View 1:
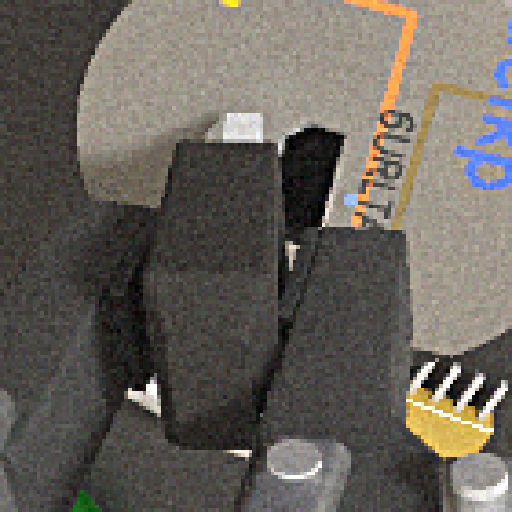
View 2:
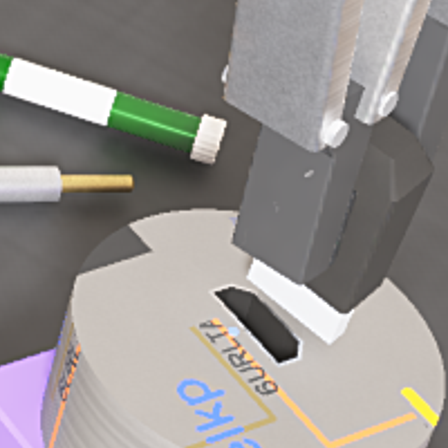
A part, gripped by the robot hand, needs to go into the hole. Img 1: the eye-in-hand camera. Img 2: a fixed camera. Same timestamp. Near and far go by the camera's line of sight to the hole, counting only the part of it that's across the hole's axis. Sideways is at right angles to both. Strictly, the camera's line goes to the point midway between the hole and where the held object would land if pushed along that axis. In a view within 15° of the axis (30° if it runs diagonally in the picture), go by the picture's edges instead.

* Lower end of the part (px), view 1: [238, 177]
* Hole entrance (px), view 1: [302, 186]
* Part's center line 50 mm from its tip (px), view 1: [214, 385]
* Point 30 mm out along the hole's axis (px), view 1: [268, 316]
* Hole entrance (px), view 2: [260, 322]
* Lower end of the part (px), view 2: [299, 301]
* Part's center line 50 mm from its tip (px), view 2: [371, 133]
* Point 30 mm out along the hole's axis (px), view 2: [300, 204]
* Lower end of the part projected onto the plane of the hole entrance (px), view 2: [295, 311]
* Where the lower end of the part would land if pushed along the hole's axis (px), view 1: [241, 168]
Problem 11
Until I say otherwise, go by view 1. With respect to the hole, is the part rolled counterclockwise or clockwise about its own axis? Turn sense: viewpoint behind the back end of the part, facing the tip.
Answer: Counterclockwise
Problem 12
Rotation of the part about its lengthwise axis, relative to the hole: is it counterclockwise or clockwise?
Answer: Counterclockwise
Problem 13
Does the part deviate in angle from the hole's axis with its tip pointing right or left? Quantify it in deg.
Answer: Left, 5°
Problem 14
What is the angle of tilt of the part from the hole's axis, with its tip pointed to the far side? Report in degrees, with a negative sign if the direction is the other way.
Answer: 8
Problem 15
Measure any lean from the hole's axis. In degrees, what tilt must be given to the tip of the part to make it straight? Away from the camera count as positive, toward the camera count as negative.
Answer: -8°
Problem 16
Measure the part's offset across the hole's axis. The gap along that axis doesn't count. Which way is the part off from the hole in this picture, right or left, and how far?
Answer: Left, 8.2 mm
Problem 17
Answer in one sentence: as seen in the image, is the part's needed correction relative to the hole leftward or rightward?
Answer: Its needed correction is rightward.
